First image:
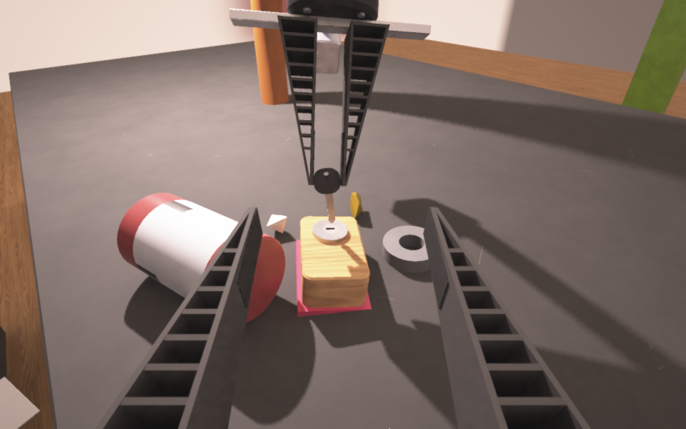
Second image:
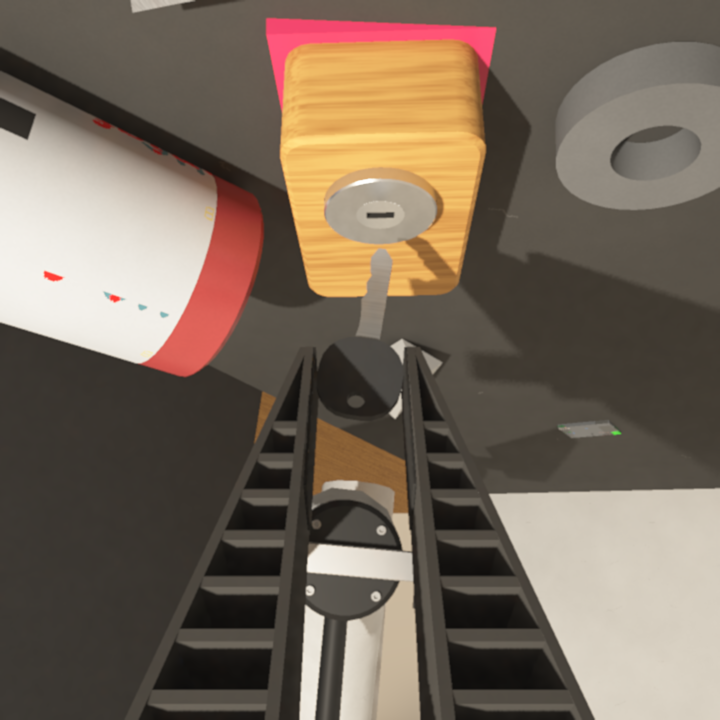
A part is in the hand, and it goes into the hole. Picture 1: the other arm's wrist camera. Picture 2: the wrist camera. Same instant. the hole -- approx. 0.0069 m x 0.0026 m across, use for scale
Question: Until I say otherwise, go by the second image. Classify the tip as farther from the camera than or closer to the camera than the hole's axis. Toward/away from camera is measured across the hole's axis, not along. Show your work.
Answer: The second image: tip at (382,250), hole at (380,215)
The first image: tip at (331,222), hole at (330,228)
Let g be the gap along the axis, d the offset away from the second image's camera, and s the offset to the right in the second image
s ≈ 0.3 mm
In the second image it looks 8.8 mm out along the axis: 0.83 g + 0.56 d = 8.8
In the first image it looks 4.8 mm out along the axis: 0.81 g - 0.58 d + 0.08 s = 4.8
Solving: g = 8.3 mm, d = 3.4 mm
Answer: farther

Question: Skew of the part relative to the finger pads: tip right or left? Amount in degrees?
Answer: right, 9 deg

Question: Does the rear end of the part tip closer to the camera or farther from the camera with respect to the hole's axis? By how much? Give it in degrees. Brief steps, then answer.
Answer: Tip at (382,250)
30 mm back along its center line: (363,357)
If it were straight, that would be at (383,362)
The difference has a component of 3.0 px closer to the camera
At about 1.6 px/mm, that's 3.0 / 1.6 = 1.9 mm
Its rear end leans asin(1.9 / 30) = 4° that way, so its tip points farther from the camera
Answer: closer, 4 deg

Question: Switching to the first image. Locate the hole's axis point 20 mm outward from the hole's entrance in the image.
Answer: (331,207)

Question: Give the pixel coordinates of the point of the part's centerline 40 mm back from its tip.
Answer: (326,175)

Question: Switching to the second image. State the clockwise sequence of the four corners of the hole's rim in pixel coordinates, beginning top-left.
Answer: (366,212), (394,211), (394,217), (366,218)

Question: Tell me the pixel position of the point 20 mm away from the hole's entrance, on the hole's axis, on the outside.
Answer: (381,286)

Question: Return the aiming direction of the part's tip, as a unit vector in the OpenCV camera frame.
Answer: [0.16, -0.89, 0.42]

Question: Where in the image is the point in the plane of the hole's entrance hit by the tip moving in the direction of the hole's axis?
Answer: (381,222)

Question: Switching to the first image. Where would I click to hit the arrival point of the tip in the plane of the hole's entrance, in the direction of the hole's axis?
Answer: (331,231)
